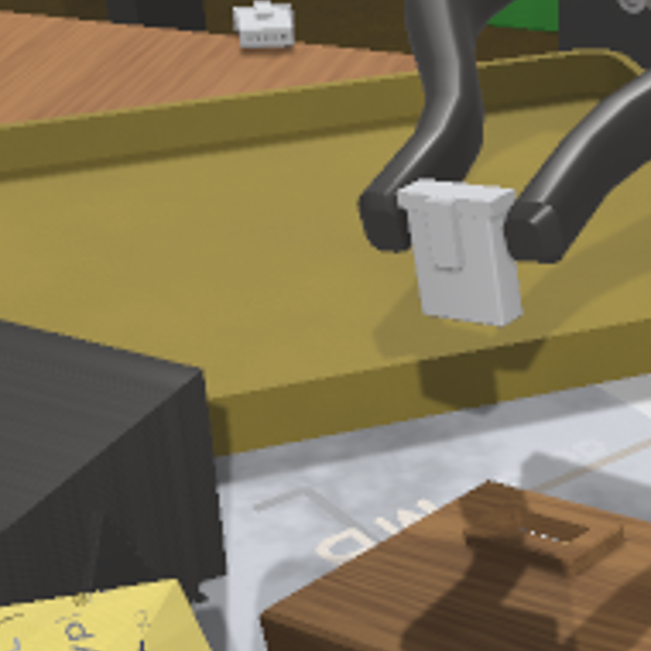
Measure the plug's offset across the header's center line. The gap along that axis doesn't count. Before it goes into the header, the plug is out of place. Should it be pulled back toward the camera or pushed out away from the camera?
Pulled back
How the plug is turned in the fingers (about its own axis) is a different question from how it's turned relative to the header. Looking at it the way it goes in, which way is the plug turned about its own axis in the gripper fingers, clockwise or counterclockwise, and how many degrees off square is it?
11° clockwise
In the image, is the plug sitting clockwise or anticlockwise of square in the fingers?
clockwise
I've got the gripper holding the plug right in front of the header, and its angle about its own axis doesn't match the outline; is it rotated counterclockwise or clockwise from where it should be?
It's rotated 6° counterclockwise from where it should be.
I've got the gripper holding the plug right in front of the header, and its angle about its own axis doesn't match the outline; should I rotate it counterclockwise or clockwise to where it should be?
Rotate it 6° clockwise.
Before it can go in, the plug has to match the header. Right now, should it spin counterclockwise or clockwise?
clockwise
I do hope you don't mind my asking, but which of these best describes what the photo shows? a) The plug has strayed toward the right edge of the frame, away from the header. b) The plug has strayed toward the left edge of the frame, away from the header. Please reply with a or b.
b
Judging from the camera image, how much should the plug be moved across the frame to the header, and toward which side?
5 mm toward the right
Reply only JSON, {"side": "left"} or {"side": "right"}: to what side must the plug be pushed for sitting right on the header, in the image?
{"side": "right"}
